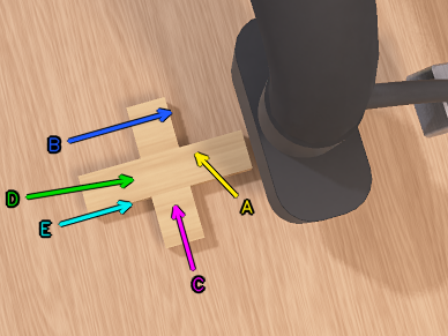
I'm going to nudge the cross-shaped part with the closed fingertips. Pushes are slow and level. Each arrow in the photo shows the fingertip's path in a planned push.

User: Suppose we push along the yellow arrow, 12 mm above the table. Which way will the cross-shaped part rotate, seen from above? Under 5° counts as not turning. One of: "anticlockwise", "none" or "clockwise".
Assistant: anticlockwise
